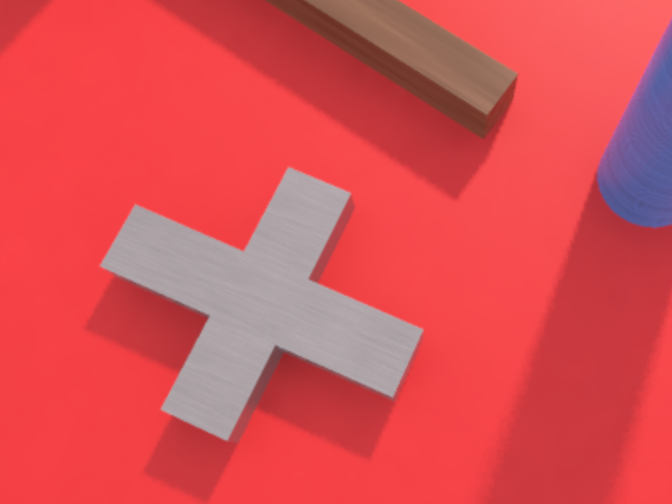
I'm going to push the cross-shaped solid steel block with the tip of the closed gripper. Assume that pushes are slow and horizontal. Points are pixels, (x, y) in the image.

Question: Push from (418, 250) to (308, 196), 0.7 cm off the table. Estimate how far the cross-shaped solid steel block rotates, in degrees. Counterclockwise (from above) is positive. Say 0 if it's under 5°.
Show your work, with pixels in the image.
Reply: In the image, it goes mostly left.
The center of mass is at (264, 302).
The push's line passes above the center of mass.
Pushing left, above the center of mass, turns it counterclockwise.
Answer: 21
